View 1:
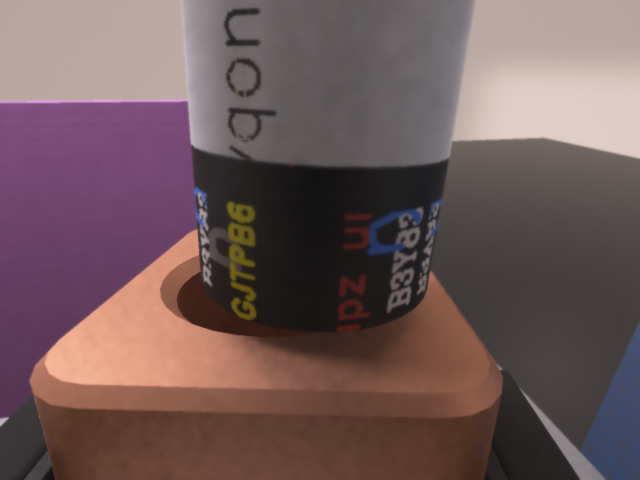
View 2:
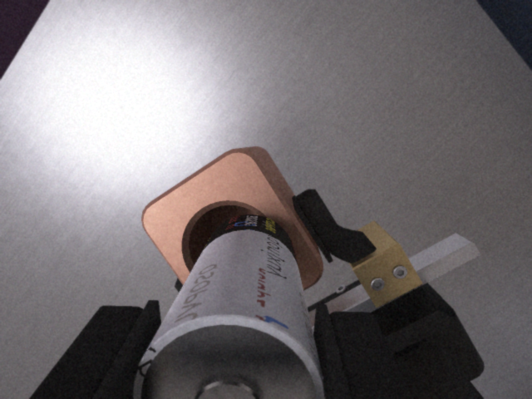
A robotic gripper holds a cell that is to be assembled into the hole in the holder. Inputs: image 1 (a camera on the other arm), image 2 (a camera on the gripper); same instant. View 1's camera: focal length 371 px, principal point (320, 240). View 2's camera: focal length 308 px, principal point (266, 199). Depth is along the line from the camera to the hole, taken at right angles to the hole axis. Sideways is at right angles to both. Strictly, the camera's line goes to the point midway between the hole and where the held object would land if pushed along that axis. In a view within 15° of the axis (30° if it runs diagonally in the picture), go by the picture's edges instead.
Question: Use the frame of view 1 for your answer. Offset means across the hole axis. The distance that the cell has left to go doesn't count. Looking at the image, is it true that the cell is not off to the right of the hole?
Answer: No
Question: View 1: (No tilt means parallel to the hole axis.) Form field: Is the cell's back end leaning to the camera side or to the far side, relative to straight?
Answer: The back end leans 3° to the camera side.
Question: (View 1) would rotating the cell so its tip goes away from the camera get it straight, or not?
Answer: no
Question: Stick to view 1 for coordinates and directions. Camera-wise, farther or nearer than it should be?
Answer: Nearer
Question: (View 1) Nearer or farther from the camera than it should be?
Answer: nearer
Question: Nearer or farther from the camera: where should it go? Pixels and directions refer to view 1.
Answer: farther
